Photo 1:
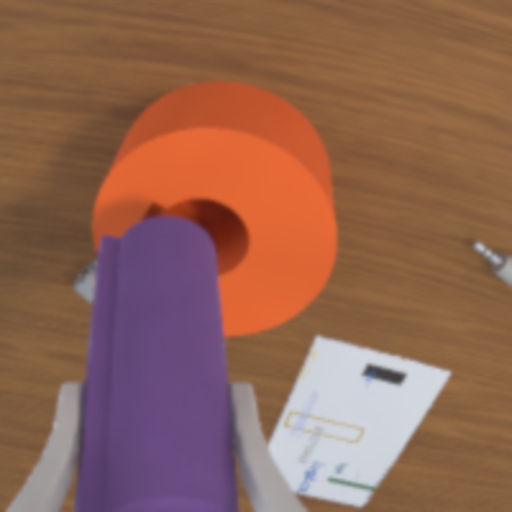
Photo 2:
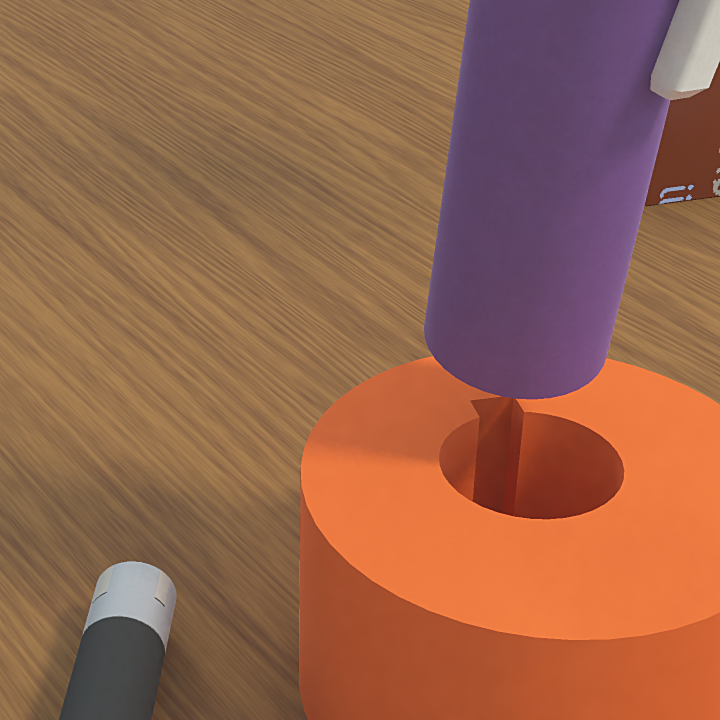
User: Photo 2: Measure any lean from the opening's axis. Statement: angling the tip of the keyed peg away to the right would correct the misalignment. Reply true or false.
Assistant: true
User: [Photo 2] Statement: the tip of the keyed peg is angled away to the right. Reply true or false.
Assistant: false
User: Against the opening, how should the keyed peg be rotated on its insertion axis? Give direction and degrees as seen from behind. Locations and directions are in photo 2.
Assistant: Clockwise 13°
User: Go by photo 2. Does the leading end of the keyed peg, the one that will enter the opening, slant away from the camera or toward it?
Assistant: away
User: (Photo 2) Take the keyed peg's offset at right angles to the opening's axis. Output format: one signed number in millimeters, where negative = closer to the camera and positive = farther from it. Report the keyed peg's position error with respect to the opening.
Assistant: 8.8
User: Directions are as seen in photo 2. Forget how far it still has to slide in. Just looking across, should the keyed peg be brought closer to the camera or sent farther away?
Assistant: closer
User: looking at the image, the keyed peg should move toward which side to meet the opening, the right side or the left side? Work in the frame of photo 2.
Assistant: the right side
